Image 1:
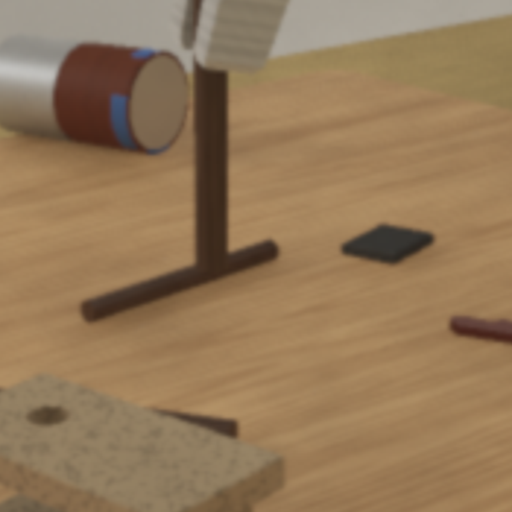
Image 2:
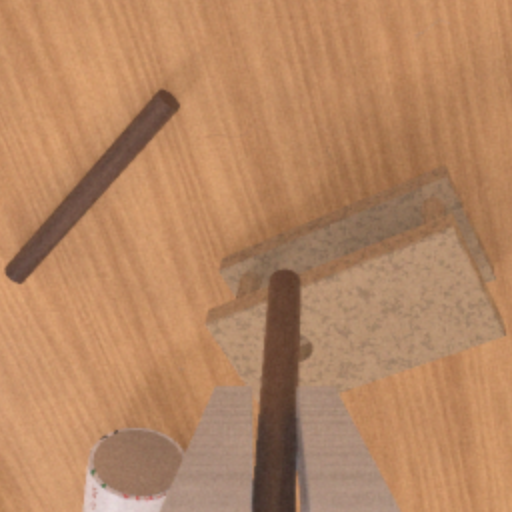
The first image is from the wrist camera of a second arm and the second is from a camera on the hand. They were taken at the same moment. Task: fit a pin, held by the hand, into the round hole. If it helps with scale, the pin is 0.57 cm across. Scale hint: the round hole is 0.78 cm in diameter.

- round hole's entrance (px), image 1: [48, 415]
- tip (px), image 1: [211, 266]
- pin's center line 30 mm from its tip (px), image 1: [211, 94]
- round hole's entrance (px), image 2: [294, 347]
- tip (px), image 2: [285, 283]
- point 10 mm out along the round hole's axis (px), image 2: [291, 377]
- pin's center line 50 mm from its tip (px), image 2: [274, 490]
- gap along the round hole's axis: 22 mm
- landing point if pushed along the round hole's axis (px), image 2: [294, 221]
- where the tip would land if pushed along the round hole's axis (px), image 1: [215, 384]
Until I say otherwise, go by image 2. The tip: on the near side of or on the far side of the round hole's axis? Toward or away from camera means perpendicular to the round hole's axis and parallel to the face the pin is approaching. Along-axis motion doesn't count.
near side
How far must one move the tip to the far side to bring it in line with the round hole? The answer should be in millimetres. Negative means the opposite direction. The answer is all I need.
30
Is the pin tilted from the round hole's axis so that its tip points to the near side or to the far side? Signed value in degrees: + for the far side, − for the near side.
1
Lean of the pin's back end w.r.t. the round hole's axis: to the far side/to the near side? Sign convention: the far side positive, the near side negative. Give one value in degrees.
-1
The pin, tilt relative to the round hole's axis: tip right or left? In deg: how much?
left, 3°
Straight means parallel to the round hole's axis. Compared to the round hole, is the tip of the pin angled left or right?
Left.
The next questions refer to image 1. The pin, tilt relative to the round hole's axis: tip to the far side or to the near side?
far side
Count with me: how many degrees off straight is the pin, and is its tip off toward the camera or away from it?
3 degrees, away from the camera.
